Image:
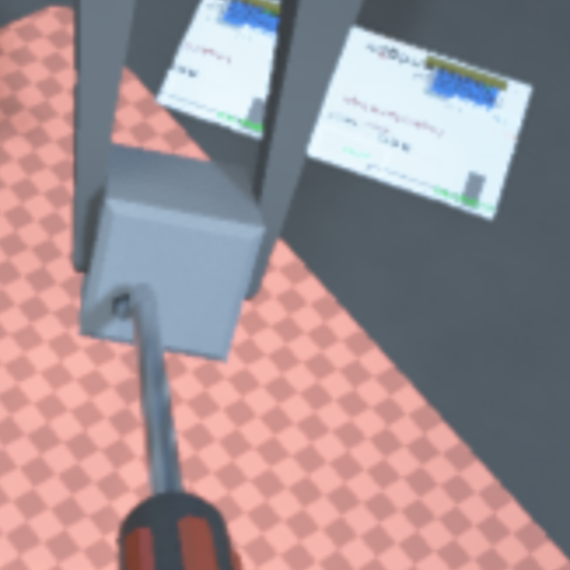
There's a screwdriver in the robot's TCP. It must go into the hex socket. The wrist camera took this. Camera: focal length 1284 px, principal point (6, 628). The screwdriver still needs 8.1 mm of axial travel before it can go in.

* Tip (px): (142, 294)
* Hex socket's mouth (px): (124, 307)
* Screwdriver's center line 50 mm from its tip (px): (156, 409)
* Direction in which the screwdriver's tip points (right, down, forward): [0.05, -0.53, 0.85]
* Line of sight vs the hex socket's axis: 20.0°
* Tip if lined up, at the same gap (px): (125, 324)
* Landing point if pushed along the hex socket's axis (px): (141, 277)
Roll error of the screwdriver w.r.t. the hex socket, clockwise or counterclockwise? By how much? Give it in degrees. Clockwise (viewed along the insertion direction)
Hard to tell from this view: somewhere between 26.0° clockwise and 9.0° counterclockwise. I'd look again from closer, or from another side.
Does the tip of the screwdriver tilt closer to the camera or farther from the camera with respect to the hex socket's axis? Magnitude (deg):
Farther, 2.1°
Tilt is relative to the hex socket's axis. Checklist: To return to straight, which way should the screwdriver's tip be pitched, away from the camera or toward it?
The tip should be pitched 2.1° toward the camera.
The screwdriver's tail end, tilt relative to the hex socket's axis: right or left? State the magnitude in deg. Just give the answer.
Right, 1.3°
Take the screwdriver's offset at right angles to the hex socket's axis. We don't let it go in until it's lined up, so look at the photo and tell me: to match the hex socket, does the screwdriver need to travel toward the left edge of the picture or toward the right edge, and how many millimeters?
Toward the left edge, 3 mm
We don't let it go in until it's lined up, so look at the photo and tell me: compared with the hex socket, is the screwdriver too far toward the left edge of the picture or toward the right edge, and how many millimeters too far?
Toward the right edge, 3 mm
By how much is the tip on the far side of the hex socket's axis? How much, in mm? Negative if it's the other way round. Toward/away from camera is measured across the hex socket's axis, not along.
-5
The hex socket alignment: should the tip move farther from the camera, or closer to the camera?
Farther
